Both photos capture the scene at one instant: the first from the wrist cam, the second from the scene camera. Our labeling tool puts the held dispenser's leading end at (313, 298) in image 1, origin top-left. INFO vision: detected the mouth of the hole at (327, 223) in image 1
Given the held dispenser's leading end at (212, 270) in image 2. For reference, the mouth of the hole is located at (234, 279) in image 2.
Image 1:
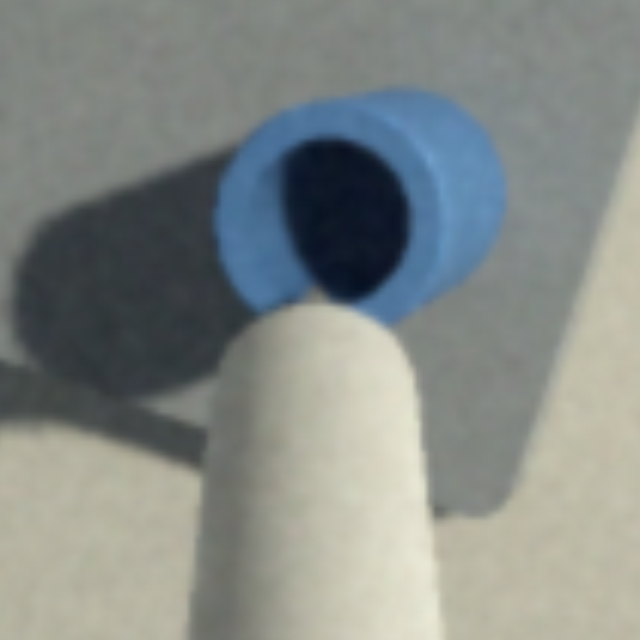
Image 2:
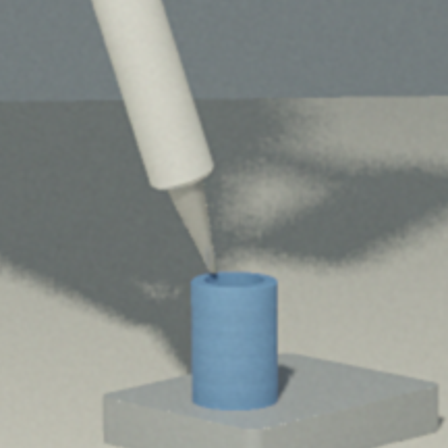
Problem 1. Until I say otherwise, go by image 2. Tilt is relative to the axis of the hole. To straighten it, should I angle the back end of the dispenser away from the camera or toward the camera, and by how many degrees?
Away from the camera, 6.7 degrees
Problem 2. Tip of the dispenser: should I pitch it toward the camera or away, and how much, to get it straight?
Toward, 6.7°
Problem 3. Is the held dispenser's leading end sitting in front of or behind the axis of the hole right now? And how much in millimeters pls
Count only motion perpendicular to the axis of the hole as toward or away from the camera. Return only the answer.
Behind, 3.0 mm
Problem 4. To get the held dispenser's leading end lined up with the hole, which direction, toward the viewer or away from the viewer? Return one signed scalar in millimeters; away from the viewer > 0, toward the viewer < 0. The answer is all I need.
-3.0
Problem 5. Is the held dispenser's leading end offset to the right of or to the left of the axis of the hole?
Left
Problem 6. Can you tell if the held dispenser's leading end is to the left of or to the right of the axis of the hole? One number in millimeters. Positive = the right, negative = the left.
-4.2
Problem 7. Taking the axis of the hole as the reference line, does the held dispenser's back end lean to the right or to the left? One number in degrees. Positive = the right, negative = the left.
-16.6
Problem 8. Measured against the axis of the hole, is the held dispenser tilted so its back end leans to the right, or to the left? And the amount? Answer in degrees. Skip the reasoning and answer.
Left, 16.6°
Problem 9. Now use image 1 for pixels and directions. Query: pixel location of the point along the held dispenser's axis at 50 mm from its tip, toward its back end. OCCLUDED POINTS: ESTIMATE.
(312, 599)
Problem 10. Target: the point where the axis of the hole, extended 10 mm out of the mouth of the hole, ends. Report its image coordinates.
(293, 236)
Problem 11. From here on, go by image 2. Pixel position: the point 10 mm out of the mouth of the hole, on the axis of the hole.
(234, 229)
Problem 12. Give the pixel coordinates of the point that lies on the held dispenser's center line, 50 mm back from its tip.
(137, 34)
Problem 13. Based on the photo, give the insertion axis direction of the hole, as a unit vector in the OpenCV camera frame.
[0.02, 0.98, 0.18]
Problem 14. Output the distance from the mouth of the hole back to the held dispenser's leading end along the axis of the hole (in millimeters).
1.2 mm
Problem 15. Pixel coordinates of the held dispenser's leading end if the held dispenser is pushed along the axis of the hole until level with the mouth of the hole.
(212, 276)
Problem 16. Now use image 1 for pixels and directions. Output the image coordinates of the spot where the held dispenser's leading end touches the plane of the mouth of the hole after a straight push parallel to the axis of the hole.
(317, 296)
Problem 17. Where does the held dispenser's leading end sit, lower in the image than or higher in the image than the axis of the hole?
Lower
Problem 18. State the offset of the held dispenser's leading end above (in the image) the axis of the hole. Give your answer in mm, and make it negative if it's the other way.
-5.1
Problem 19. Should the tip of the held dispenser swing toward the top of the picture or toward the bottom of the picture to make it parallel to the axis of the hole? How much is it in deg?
Down, 11.2°
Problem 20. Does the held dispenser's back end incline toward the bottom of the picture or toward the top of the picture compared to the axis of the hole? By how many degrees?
Down, 11.2°
